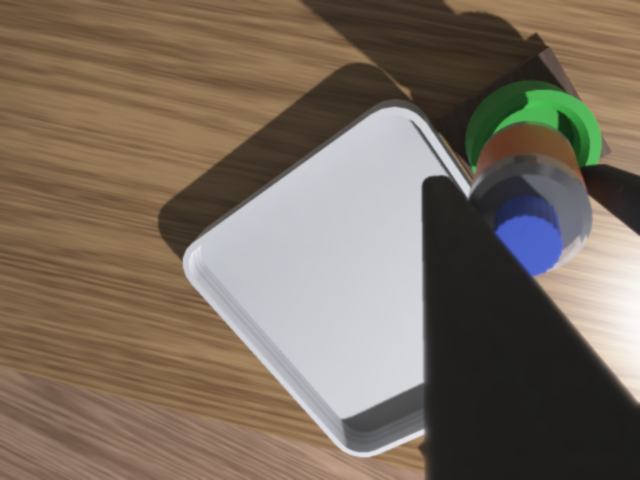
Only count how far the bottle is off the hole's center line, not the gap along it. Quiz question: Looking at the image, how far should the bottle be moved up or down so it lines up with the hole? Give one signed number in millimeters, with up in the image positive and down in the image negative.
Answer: +1.0 mm

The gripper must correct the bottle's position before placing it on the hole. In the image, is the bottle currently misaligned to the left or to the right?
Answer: To the left

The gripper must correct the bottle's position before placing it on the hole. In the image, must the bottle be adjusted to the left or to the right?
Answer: To the right

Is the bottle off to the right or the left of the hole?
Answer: It's off to the left.

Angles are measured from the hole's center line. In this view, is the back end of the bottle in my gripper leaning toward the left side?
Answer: Yes

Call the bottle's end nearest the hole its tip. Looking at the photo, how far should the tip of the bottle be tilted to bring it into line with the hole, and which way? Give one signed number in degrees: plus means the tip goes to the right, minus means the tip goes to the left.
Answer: -10.4°
